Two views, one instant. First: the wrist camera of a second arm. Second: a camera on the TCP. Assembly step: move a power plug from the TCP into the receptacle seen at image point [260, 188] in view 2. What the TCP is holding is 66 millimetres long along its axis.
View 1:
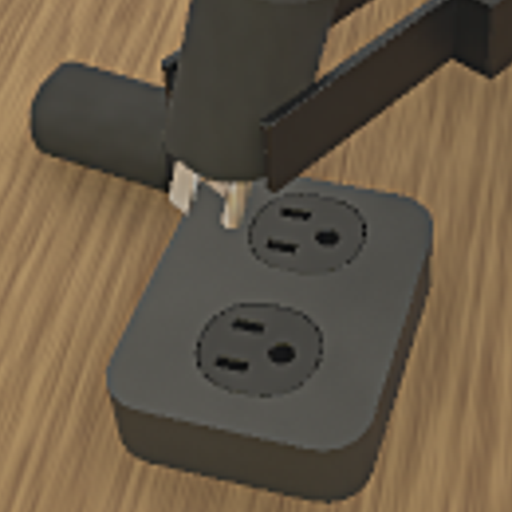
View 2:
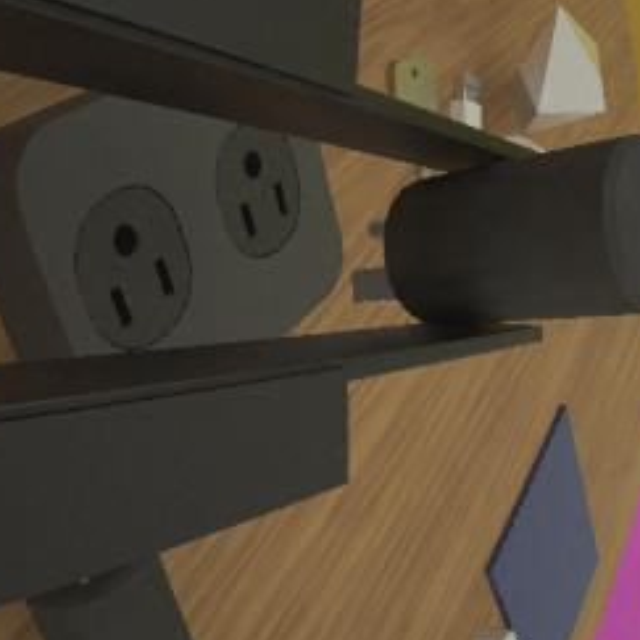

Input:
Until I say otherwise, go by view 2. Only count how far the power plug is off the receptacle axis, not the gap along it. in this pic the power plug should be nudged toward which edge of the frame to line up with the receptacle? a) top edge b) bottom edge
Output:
a

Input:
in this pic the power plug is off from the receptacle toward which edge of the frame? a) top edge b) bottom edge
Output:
b

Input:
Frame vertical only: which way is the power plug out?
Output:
Toward the bottom

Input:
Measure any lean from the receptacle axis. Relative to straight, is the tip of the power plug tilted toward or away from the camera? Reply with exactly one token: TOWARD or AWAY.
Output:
AWAY

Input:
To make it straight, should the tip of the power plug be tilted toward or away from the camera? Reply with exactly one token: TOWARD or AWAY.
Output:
TOWARD

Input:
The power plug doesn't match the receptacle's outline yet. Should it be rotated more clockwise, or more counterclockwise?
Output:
It should be rotated more counterclockwise.

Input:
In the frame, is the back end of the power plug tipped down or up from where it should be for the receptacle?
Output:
up

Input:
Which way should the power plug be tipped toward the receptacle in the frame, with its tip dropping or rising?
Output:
rising

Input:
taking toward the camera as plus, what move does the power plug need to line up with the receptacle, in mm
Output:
-4.9 mm

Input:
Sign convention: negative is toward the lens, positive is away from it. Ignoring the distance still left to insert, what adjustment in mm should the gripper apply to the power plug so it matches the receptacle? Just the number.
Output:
4.9

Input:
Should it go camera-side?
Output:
No.
